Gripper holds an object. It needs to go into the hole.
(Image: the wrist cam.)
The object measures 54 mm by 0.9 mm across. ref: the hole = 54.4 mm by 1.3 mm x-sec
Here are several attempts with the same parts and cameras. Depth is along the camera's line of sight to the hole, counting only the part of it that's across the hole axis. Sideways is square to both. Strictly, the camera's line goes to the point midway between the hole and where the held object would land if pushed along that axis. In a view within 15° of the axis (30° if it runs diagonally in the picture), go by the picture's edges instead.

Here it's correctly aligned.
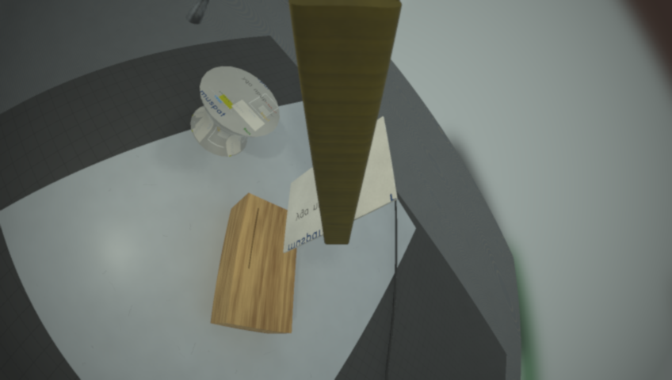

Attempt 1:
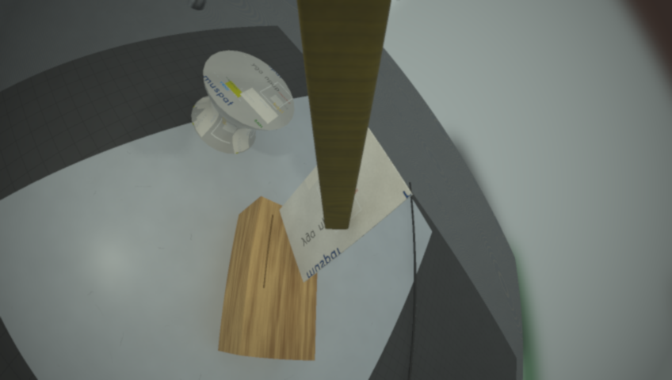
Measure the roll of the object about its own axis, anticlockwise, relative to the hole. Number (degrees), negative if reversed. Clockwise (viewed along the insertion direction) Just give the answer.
16

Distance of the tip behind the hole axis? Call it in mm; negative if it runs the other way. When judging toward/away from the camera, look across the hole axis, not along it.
6.0

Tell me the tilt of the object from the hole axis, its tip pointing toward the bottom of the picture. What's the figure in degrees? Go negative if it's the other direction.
13

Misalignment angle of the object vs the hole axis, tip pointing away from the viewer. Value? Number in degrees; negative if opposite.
-5
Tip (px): (290, 244)
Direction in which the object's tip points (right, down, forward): [-0.61, 0.62, 0.49]

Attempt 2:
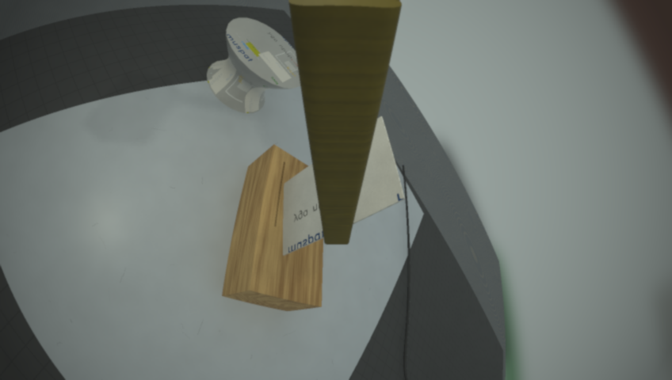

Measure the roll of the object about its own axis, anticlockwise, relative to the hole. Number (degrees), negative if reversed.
4

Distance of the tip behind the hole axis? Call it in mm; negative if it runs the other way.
-10.8

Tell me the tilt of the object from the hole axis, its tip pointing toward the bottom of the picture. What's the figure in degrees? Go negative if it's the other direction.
2

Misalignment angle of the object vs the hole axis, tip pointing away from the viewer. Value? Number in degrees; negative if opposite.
-2
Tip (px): (283, 217)
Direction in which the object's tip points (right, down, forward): [-0.73, 0.43, 0.53]

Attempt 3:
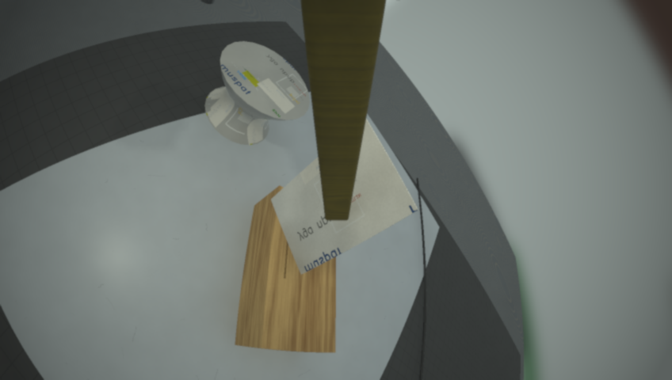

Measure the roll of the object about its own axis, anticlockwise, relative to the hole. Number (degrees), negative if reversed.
28

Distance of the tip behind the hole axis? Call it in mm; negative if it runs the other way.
-3.3

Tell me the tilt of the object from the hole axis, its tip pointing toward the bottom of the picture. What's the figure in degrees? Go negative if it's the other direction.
5

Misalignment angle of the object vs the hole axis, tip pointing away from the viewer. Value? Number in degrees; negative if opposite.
-5
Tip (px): (285, 235)
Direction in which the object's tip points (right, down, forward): [-0.68, 0.51, 0.52]

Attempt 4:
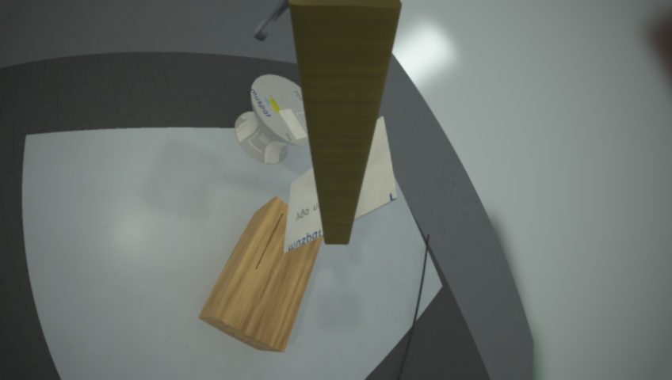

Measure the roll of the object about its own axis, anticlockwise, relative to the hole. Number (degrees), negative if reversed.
18

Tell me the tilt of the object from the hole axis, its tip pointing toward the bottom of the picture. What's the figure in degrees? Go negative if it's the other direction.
0

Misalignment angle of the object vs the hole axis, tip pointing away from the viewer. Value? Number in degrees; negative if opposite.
0
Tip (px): (287, 216)
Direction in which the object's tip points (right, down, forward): [-0.68, 0.42, 0.60]

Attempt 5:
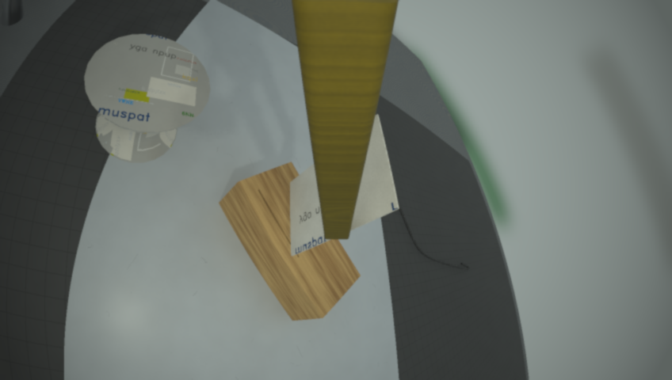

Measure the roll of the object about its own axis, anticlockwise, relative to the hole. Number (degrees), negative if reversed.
-37

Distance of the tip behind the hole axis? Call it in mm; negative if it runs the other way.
5.2

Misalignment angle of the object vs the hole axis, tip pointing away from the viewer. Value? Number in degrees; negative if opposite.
3
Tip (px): (290, 217)
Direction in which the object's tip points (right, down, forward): [-0.64, 0.40, 0.65]

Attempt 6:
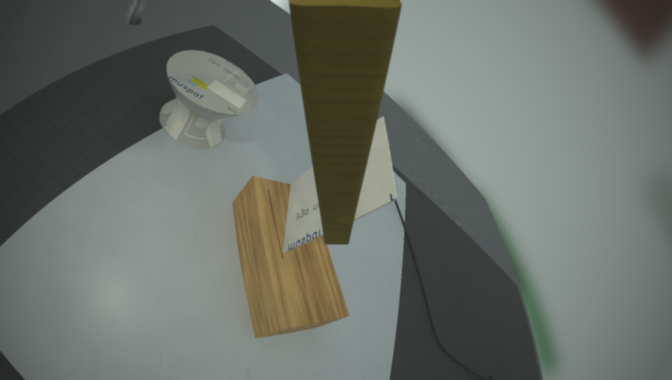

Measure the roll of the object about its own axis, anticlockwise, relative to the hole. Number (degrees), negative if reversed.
-15

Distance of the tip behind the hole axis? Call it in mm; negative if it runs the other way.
3.3

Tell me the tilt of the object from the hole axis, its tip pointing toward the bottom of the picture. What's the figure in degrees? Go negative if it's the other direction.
-7

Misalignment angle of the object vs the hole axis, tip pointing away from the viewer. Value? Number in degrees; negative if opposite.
6
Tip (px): (287, 215)
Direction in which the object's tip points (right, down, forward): [-0.68, 0.42, 0.60]

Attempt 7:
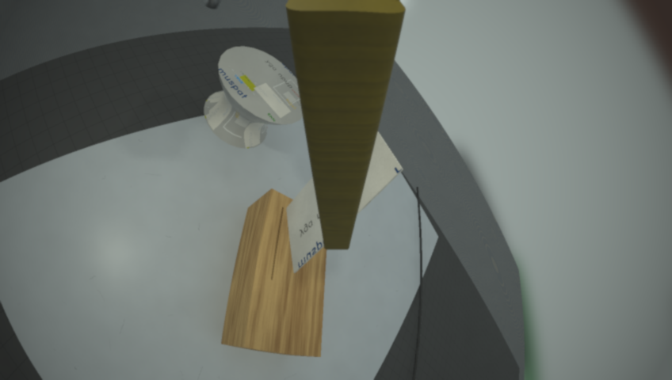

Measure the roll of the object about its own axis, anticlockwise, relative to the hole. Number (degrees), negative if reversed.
3

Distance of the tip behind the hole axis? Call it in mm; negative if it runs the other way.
2.1

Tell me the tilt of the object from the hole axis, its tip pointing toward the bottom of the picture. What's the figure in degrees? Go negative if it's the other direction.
15

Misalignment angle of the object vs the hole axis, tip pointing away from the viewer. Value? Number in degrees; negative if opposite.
-10
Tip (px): (289, 237)
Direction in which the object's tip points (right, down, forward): [-0.62, 0.67, 0.42]
